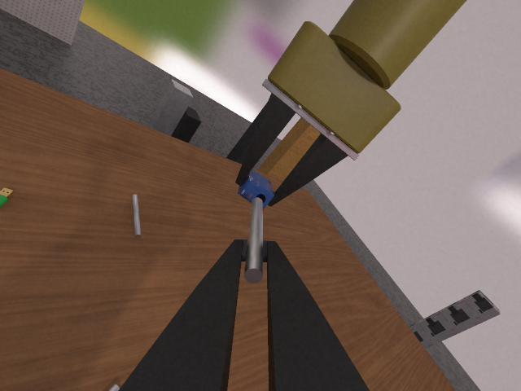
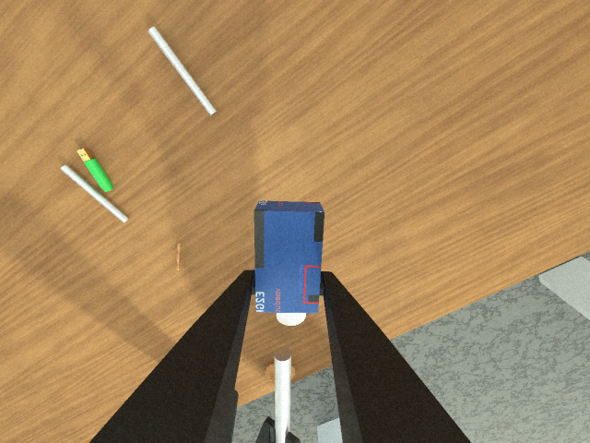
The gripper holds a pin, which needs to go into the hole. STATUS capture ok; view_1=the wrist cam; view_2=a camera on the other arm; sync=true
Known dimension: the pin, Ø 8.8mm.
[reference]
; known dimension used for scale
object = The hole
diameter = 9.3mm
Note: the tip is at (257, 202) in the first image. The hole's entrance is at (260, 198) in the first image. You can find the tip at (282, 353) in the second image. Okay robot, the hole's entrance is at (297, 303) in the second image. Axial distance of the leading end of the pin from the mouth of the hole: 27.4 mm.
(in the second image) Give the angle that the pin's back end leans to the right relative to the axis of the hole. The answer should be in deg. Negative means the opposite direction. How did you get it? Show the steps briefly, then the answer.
Tip at (282, 353)
50 mm back along its center line: (282, 418)
If it were straight, that would be at (281, 425)
The difference has a component of 1.0 px to the right
At about 1.74 px/mm, that's 1.0 / 1.74 = 0.6 mm
Its back end leans asin(0.6 / 50) = 1° that way, so its tip points to the left
Answer: 1
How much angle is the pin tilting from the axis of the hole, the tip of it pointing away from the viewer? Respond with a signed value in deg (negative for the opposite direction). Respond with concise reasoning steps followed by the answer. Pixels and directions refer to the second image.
Tip at (282, 353)
50 mm back along its center line: (282, 418)
If it were straight, that would be at (281, 425)
The difference has a component of 6.8 px away from the viewer
At about 1.78 px/mm, that's 6.8 / 1.78 = 3.8 mm
Its back end leans asin(3.8 / 50) = 4° that way, so its tip points toward the viewer
Answer: -4
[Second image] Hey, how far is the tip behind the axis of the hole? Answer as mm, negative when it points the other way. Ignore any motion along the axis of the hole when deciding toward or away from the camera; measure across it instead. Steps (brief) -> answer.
The second image: tip at (282, 353), hole at (297, 303)
The first image: tip at (257, 202), hole at (260, 198)
Let g be the gap along the axis, d the offset away from the second image's camera, and s the offset to the right in the second image
s ≈ -6.9 mm
In the second image it looks 24.7 mm out along the axis: 0.82 g - 0.57 d - 0.02 s = 24.7
In the first image it looks 2.7 mm out along the axis: 0.34 g + 0.72 d + 0.61 s = 2.7
Solving: g = 27.6 mm, d = -3.4 mm
Answer: -3.4
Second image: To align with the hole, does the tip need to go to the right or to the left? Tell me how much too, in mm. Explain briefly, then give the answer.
Tip at (282, 353), hole at (297, 303)
Gap along the axis ≈ 27.4 mm
Pushed straight in, it lands at (283, 307)
Its miss has a component of 14.2 px to the left
Scale that way ≈ 2.06 px/mm
Offset = 14.2 / 2.06 = 6.9 mm
Answer: 6.9 mm right
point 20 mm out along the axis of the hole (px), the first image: (261, 207)
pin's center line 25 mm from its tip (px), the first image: (256, 217)
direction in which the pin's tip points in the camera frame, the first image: [0.01, -0.39, 0.92]
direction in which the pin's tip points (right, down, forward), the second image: [0.02, -0.93, -0.37]
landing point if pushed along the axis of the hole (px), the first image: (256, 191)
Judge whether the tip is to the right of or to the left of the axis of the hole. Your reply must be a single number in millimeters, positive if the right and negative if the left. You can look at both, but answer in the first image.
-3.2
